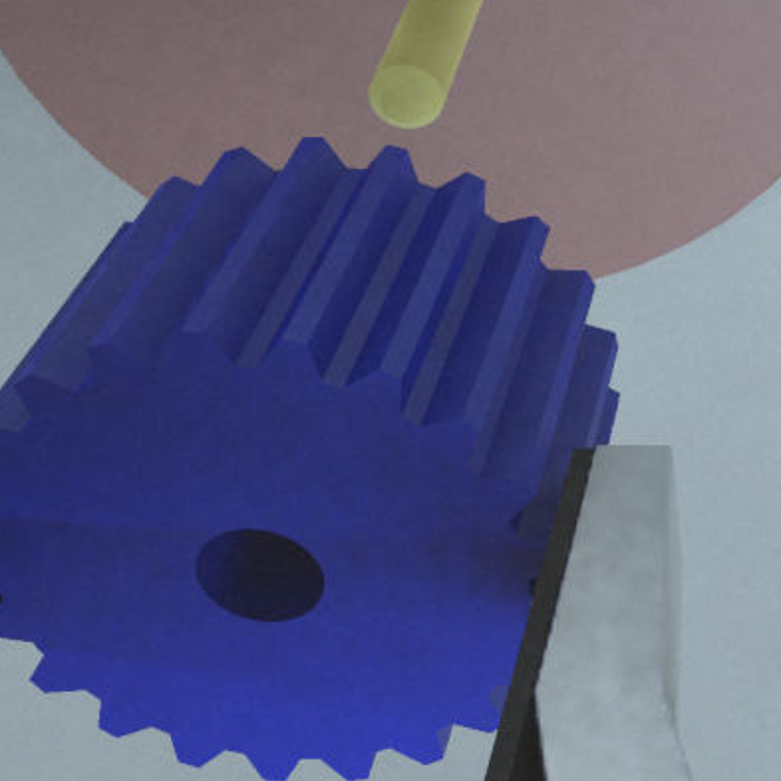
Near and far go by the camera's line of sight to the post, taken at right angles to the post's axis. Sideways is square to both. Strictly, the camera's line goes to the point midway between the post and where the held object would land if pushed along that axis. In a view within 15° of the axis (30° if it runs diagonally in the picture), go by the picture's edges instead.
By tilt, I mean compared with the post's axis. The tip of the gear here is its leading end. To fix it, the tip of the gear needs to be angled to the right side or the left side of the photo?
It needs to be angled to the left side.

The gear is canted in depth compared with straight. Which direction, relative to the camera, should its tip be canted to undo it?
Away from the camera

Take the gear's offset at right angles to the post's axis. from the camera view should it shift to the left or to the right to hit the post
to the left
